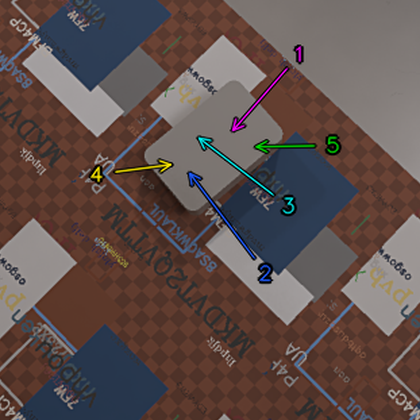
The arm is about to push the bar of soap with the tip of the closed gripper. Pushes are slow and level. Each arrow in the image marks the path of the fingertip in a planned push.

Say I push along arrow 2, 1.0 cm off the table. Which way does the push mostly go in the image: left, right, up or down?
up

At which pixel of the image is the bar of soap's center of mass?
(214, 148)

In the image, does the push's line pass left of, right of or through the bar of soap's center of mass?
Left of it

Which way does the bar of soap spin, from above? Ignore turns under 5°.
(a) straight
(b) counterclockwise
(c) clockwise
c
